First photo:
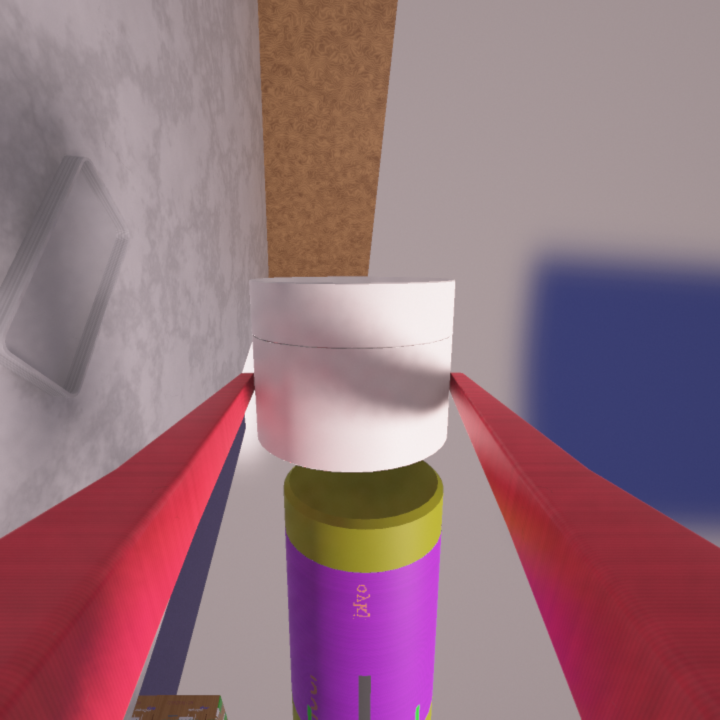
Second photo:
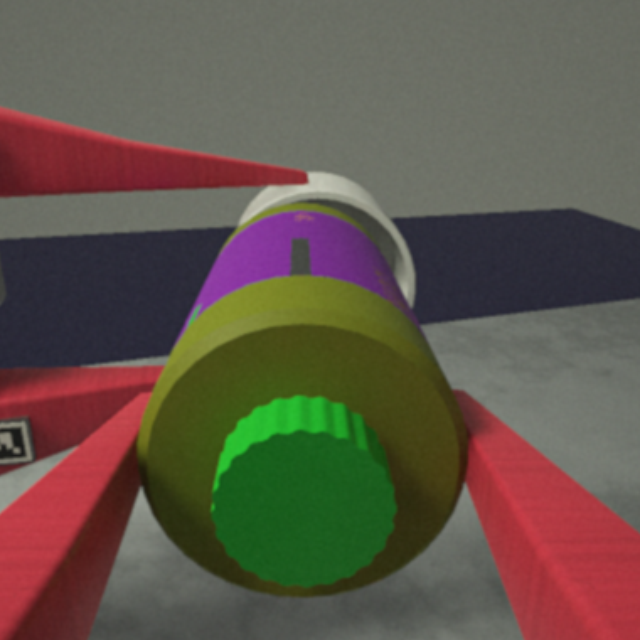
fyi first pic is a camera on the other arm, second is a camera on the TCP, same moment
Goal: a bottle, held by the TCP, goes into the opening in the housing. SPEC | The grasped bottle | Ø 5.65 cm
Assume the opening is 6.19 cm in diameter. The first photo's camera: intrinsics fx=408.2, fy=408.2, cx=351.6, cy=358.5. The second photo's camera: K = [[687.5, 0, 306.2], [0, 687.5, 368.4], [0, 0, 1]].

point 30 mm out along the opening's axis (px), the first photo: (352, 501)
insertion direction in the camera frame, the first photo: [0.00, -0.98, -0.22]
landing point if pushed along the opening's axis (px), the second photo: (301, 279)
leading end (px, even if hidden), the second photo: (301, 292)

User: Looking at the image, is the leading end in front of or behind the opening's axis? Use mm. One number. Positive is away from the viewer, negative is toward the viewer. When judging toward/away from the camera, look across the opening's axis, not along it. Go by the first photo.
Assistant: -5.5
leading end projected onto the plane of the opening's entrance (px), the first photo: (363, 433)
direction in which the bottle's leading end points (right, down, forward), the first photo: [0.00, -0.98, -0.22]
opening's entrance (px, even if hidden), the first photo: (352, 427)

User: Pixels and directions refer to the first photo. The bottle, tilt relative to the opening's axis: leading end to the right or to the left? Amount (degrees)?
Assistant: 0°
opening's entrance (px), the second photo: (317, 290)
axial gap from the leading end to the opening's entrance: 15.9 mm
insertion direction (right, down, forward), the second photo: [-0.01, -0.38, 0.93]
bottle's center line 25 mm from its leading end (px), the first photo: (362, 536)

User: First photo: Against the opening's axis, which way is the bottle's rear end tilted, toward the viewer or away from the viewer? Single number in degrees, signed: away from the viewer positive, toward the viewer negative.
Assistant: 0
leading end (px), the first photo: (363, 475)
